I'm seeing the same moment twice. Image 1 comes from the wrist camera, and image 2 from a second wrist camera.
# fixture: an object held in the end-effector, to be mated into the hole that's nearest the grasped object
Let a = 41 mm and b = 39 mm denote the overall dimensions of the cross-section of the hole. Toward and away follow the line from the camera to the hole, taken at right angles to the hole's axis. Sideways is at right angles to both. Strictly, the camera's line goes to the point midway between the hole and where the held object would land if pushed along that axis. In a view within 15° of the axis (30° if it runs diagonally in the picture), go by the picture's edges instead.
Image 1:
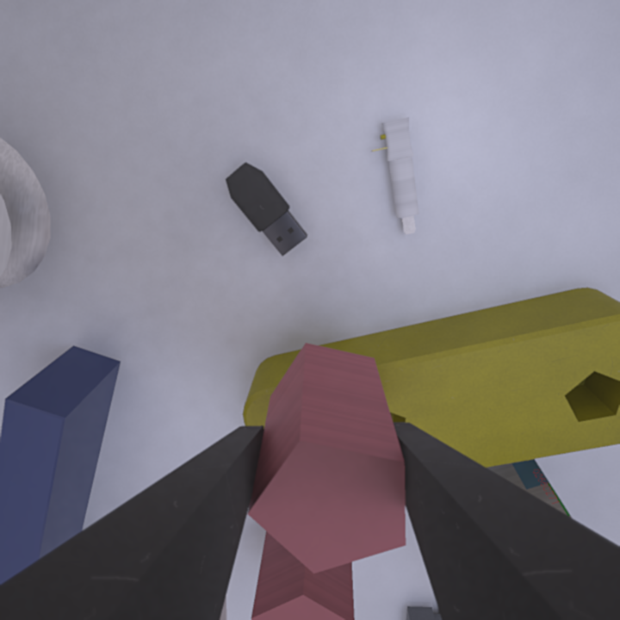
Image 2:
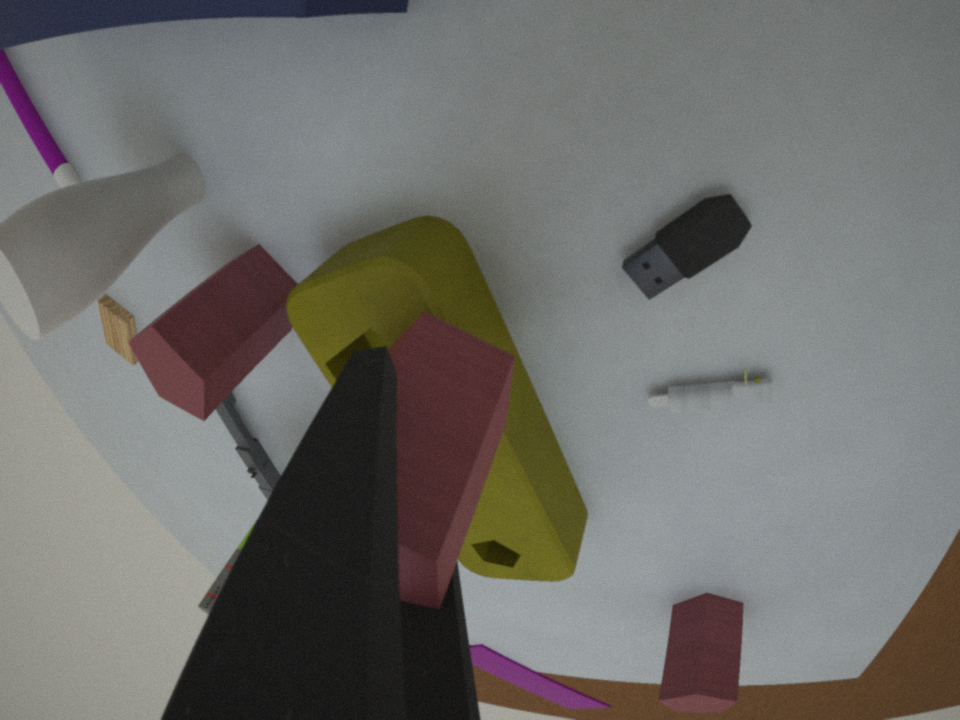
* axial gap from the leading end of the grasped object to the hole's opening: 0.0038 m
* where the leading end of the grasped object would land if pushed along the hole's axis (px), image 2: [454, 367]
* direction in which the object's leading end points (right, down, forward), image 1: [0.01, -0.32, 0.95]
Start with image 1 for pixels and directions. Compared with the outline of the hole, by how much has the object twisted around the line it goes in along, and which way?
Anticlockwise, 8°.
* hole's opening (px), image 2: [387, 389]
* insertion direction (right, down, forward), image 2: [0.32, -0.60, 0.74]
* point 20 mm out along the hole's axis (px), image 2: [354, 436]
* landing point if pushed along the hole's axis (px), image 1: [328, 386]
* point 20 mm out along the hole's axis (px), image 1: [357, 481]
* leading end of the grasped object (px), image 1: [328, 392]
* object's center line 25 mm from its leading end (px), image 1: [330, 434]
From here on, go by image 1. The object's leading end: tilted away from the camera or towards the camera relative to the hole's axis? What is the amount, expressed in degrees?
2° away
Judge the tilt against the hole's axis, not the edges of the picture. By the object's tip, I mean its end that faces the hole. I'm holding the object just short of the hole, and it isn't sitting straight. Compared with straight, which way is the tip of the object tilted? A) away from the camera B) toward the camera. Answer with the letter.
A
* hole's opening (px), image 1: [354, 443]
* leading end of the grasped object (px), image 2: [448, 376]
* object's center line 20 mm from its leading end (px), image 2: [420, 433]
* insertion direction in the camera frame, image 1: [0.05, -0.35, 0.94]
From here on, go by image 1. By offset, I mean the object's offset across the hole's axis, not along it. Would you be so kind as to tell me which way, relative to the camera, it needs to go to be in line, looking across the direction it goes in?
Away from the camera
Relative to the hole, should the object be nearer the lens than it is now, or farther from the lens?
Farther
